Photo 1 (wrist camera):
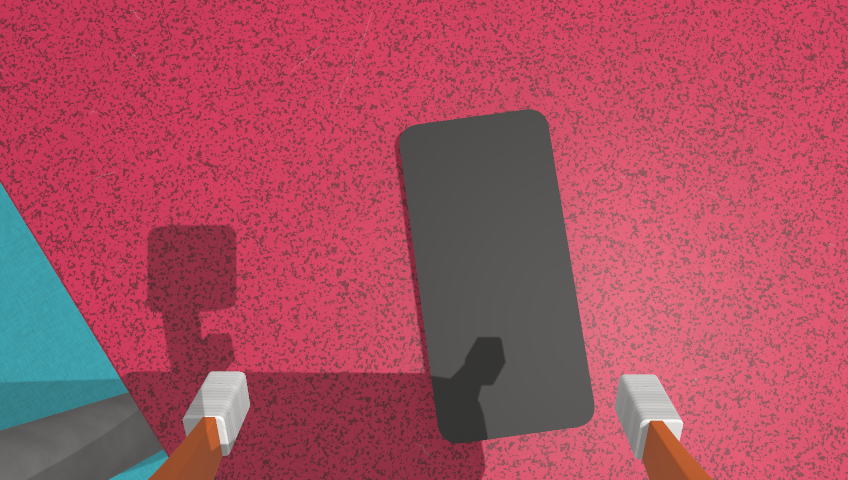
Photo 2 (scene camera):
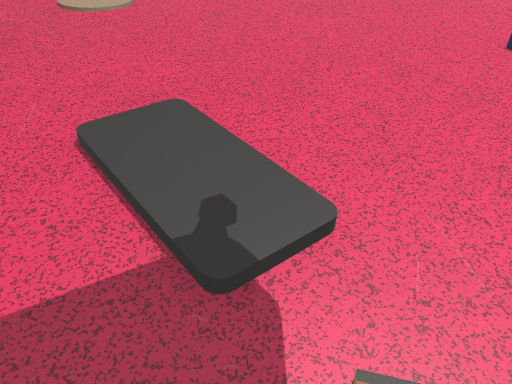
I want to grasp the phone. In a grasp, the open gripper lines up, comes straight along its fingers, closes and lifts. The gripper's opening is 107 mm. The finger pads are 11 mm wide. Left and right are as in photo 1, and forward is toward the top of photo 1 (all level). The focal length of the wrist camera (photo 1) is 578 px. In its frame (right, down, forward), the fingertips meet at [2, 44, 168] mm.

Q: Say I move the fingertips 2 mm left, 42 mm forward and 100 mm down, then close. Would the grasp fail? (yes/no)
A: yes
